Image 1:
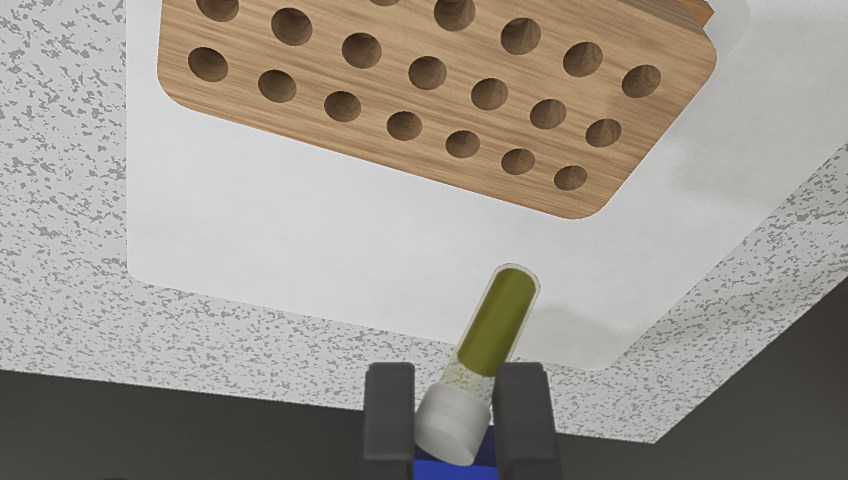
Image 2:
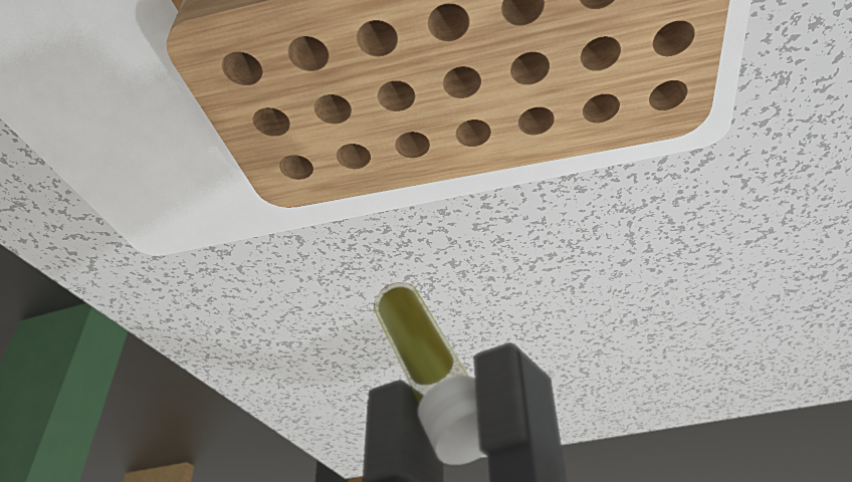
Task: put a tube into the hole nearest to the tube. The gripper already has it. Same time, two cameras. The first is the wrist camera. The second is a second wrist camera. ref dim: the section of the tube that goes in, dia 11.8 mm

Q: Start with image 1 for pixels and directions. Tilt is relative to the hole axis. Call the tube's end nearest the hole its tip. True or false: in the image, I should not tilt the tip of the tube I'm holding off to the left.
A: False
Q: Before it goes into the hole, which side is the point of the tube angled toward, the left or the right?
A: It's angled toward the right.
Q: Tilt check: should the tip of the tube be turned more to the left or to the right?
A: left
